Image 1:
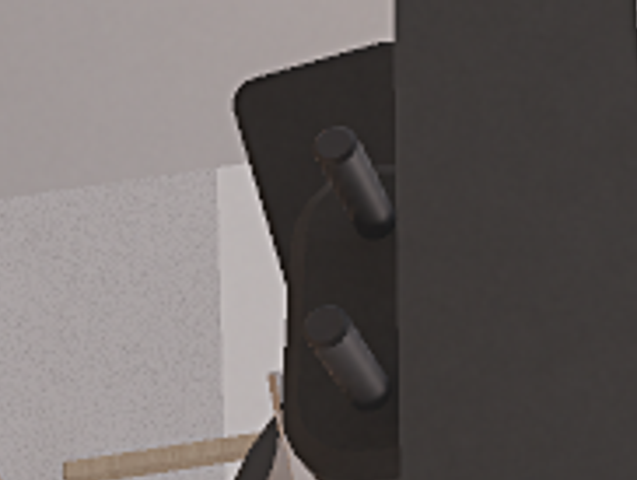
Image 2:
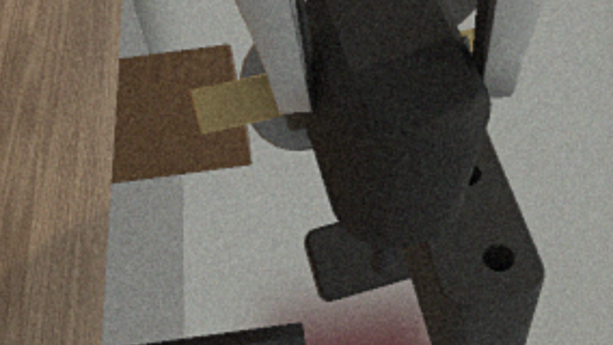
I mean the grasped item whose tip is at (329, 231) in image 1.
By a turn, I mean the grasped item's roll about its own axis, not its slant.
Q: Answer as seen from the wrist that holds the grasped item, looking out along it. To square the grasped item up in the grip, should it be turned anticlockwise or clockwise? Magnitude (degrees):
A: 14° clockwise
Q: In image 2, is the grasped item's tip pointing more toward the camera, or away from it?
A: away
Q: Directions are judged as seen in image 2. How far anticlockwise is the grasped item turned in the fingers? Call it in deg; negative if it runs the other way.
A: 14
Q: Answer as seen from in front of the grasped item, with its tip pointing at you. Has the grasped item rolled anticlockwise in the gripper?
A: no
